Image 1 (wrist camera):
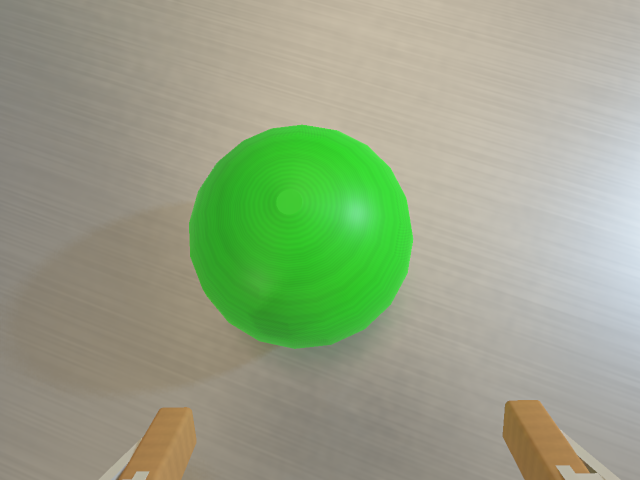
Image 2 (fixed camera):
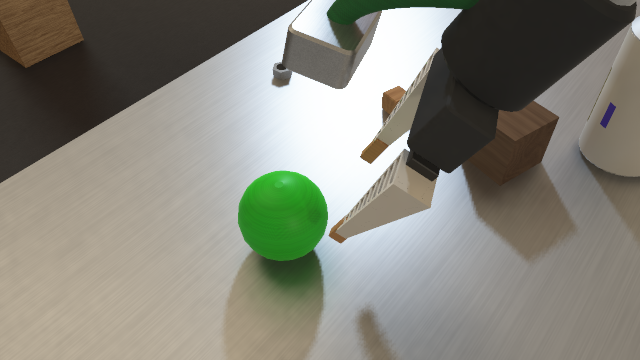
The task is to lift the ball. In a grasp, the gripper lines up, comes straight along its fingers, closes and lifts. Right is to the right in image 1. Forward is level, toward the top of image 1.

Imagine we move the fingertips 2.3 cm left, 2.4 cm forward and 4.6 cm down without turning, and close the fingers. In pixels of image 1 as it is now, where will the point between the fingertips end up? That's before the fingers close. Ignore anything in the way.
(274, 323)

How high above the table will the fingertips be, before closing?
1.3 cm

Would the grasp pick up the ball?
No
